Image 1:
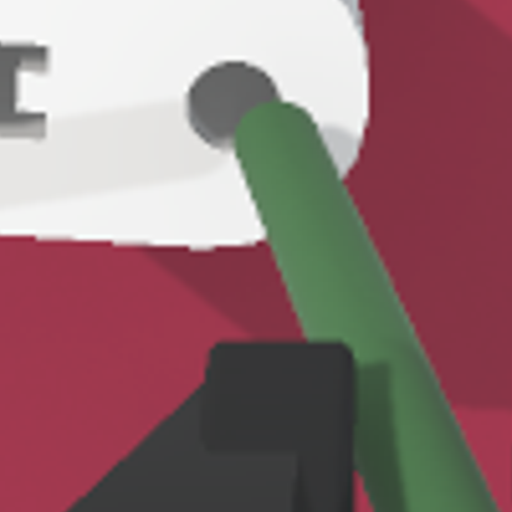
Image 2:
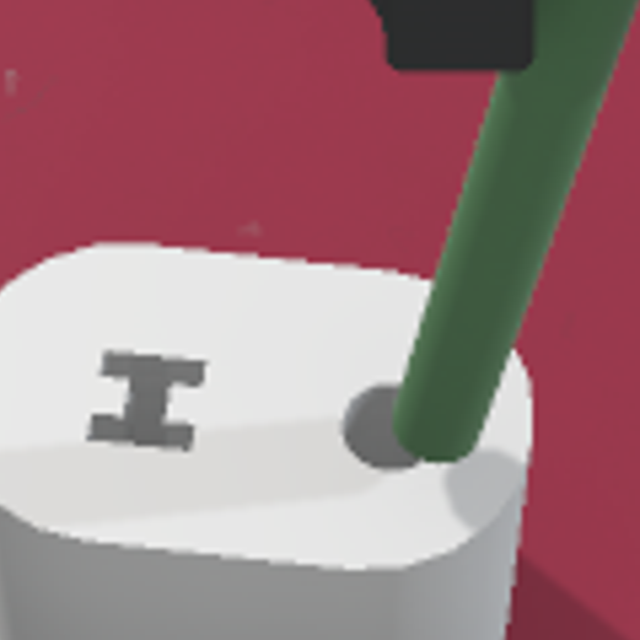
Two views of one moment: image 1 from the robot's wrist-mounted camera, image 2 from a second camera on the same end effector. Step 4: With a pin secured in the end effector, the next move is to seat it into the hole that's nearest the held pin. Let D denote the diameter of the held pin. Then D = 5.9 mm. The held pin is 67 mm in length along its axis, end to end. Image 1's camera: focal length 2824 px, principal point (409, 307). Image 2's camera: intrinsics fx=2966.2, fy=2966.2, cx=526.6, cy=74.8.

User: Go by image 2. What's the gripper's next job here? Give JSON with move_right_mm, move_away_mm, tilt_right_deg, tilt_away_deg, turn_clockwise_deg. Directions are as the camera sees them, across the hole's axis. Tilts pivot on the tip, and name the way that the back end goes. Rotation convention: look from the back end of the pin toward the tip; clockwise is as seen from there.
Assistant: {"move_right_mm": -2.8, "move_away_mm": 1.3, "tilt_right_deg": -7, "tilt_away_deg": 0, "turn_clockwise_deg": 0}
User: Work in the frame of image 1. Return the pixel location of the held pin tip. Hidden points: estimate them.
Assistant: (274, 137)
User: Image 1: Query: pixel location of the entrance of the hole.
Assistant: (233, 106)
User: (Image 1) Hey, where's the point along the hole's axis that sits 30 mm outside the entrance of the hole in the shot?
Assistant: (237, 278)
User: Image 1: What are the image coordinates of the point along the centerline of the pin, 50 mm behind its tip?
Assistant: (415, 464)
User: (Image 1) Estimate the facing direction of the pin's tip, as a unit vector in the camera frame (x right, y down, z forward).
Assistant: [-0.19, -0.39, 0.90]
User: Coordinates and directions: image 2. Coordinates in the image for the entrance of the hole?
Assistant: (391, 426)
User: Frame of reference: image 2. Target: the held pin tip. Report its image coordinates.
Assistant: (434, 429)
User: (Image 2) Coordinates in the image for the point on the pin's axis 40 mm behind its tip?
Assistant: (558, 65)
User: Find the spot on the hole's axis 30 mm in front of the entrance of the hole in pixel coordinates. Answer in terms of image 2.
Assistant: (407, 165)
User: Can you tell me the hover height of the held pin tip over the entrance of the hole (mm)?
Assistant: 2.3 mm
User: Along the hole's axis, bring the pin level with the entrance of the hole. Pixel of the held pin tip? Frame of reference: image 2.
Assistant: (433, 447)
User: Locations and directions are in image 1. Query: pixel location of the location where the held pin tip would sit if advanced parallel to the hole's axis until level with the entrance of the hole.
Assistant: (274, 126)
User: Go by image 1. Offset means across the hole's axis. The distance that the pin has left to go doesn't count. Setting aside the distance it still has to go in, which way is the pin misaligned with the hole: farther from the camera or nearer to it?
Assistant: Farther
